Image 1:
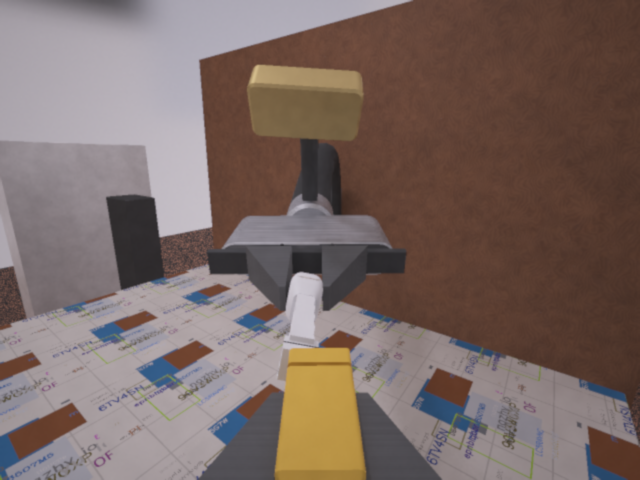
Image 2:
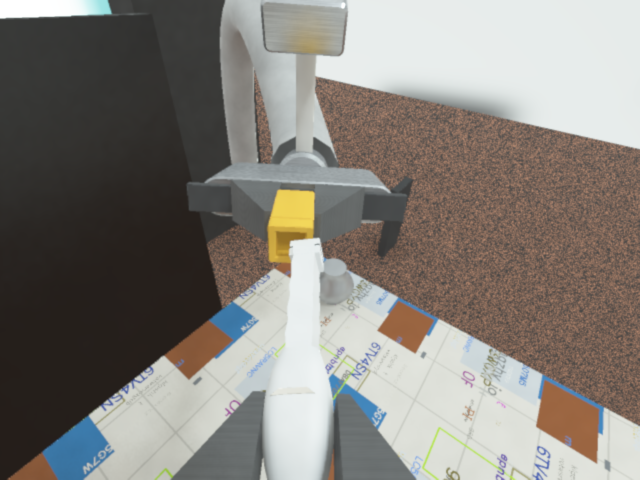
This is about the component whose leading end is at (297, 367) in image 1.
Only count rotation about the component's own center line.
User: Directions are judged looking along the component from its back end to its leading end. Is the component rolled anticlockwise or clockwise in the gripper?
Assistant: Anticlockwise

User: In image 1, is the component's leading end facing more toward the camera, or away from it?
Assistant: Toward
